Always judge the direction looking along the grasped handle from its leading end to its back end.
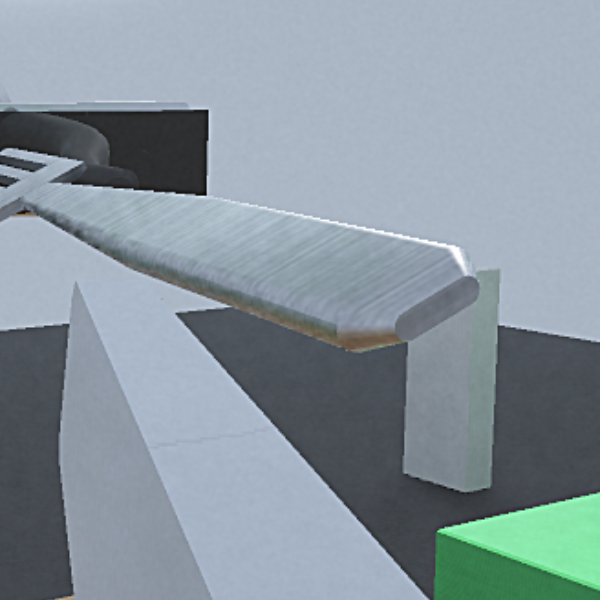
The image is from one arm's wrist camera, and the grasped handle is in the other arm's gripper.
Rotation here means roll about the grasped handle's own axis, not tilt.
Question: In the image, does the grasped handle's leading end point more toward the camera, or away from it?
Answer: Toward

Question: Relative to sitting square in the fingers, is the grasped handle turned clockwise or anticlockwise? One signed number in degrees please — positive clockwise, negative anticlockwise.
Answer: -27

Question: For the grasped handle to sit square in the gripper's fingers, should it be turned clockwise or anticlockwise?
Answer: Clockwise
